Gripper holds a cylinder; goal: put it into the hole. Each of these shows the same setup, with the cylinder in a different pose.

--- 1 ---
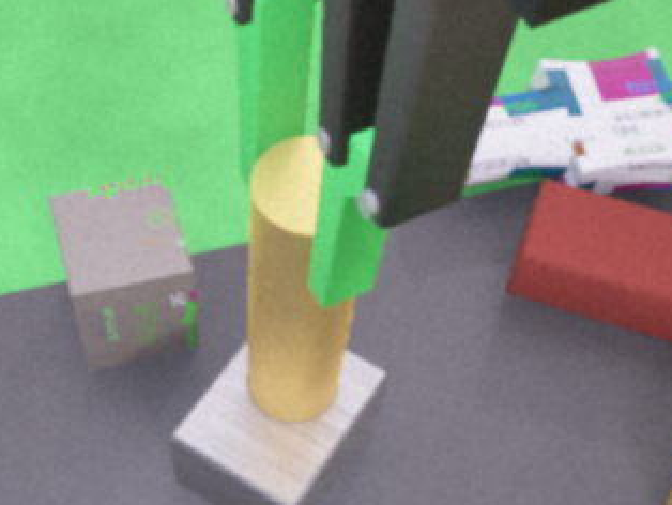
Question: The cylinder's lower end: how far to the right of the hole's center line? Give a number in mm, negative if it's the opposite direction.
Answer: 0

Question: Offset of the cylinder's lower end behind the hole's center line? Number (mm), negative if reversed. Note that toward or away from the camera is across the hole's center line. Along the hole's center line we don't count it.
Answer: 0

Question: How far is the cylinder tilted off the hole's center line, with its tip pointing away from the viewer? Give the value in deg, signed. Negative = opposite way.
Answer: 0.0

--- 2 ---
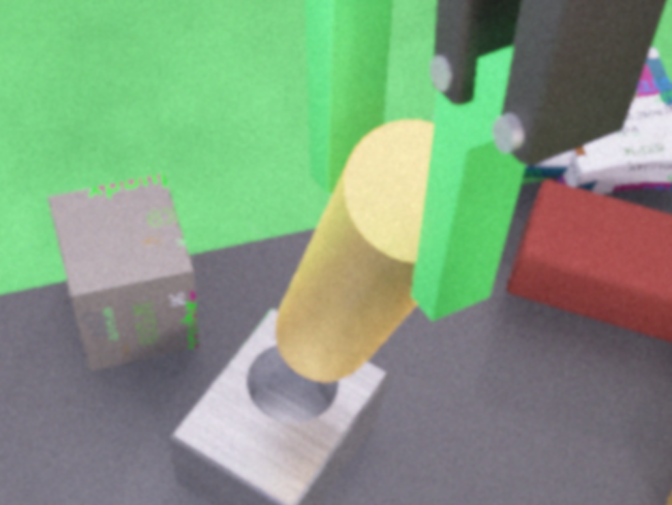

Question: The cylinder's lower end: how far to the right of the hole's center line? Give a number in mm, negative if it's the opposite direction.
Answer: +7

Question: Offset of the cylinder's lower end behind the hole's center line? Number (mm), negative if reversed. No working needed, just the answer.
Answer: -2

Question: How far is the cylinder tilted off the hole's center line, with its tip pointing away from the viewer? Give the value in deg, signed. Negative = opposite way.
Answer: +14.8

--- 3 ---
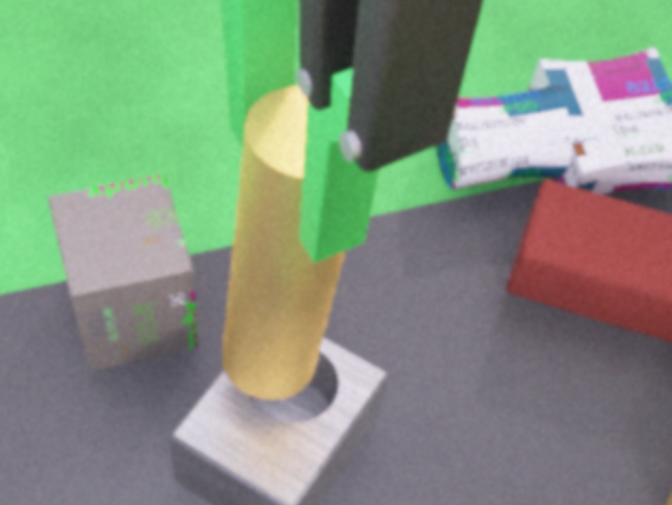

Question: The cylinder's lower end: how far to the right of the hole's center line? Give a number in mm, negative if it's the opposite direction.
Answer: -7

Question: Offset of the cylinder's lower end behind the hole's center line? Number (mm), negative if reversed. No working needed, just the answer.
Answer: +1

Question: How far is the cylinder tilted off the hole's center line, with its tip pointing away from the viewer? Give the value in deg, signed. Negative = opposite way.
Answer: -3.6

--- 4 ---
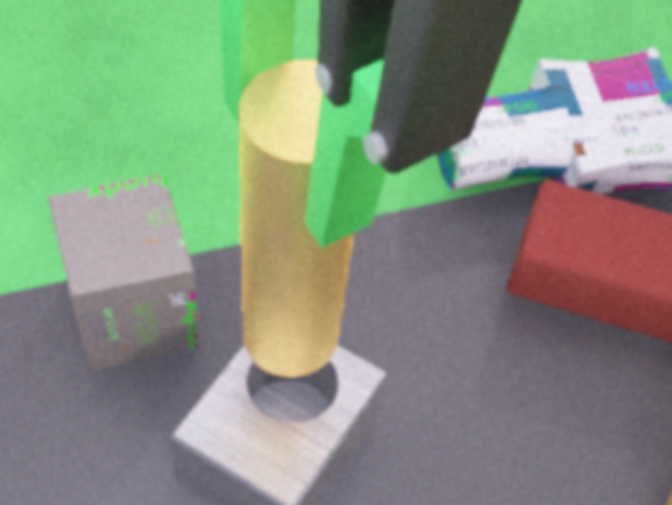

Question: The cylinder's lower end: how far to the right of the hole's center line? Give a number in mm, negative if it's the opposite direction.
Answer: -2

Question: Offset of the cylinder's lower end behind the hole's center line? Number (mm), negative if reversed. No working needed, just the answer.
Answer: +6

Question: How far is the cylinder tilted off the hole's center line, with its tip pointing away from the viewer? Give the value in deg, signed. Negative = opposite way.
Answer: +0.5

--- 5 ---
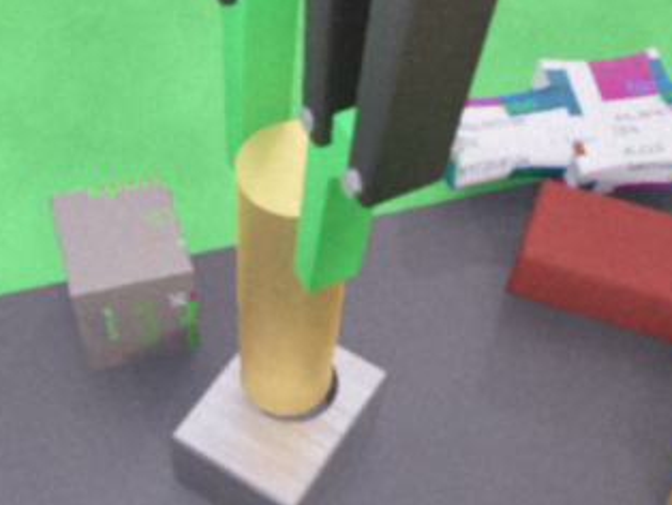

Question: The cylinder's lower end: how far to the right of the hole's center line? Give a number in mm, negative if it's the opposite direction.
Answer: -2

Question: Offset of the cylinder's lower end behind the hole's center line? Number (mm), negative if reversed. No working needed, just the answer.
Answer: +1

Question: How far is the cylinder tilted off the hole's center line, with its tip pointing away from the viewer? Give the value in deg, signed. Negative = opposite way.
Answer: -1.5

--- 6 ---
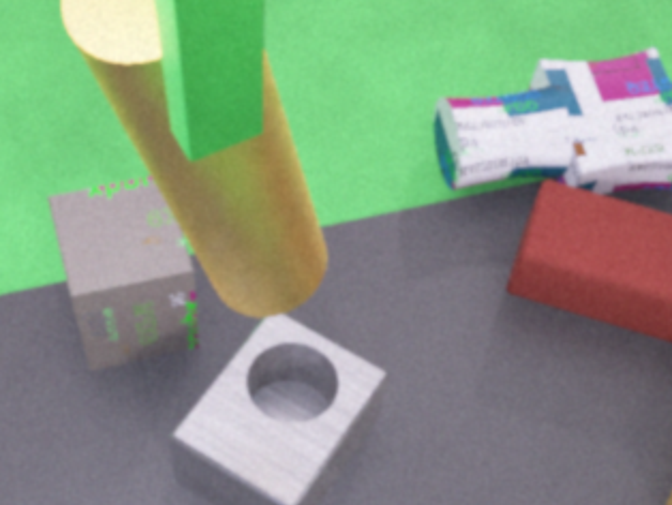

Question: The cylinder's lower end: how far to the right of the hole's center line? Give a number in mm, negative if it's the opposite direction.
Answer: -8

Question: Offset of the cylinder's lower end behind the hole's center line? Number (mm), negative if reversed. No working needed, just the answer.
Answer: -8

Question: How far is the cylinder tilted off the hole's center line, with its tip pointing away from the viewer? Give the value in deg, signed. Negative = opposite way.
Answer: +9.0

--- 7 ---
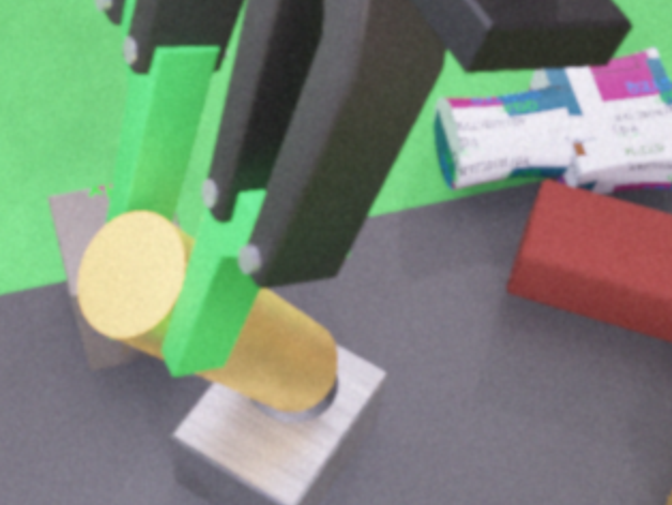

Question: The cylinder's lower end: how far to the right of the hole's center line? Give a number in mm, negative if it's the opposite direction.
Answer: 0

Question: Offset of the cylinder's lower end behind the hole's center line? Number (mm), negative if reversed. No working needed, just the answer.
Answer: 0

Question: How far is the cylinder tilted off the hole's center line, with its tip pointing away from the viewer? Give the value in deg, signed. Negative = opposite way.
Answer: +19.6

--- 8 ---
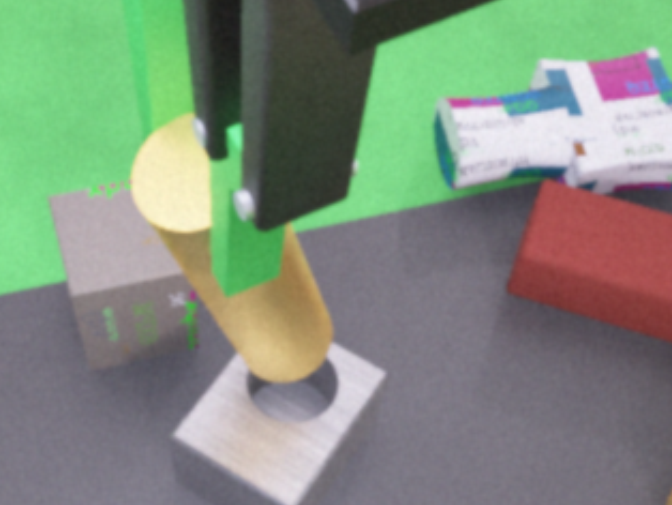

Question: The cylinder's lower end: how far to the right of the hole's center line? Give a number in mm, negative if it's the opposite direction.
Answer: -3

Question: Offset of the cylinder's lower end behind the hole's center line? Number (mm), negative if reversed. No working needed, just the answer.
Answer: +5

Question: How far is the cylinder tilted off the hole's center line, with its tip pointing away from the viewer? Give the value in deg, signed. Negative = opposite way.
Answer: +10.2
